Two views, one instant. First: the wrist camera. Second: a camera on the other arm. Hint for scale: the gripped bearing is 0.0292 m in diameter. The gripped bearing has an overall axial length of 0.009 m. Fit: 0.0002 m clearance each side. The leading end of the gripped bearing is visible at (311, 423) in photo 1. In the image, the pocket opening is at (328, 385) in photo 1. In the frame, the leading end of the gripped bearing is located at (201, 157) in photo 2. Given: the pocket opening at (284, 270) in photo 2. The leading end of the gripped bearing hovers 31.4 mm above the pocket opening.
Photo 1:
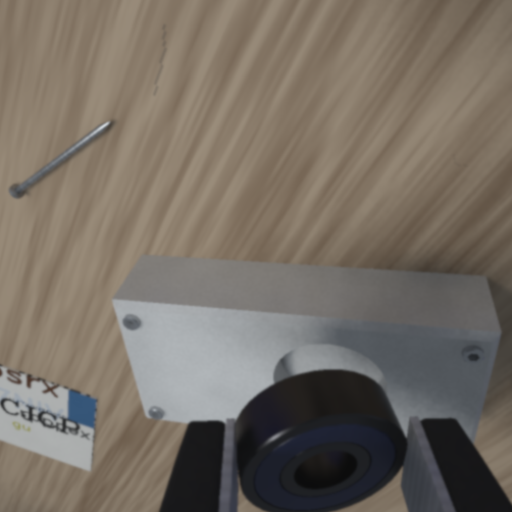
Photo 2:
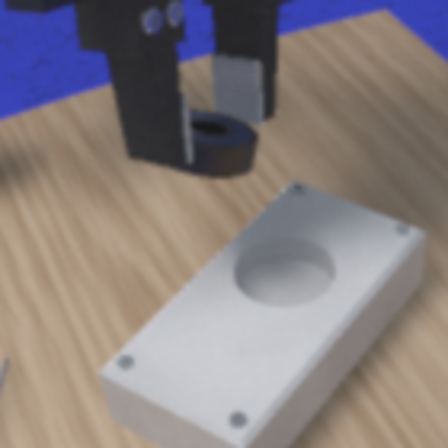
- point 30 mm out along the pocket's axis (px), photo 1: (316, 496)
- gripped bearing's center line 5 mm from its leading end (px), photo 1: (319, 448)
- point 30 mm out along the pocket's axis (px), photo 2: (280, 189)
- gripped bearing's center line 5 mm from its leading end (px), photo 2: (204, 141)
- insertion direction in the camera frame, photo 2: [0.05, 0.59, 0.81]
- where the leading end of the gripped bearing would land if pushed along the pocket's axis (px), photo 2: (211, 240)
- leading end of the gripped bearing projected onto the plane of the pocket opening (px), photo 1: (326, 310)
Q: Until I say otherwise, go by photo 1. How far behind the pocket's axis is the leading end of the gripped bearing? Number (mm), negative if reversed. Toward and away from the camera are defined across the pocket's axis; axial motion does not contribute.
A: -25.7
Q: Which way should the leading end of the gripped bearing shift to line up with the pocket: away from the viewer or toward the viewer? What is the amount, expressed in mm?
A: 25.7 mm away
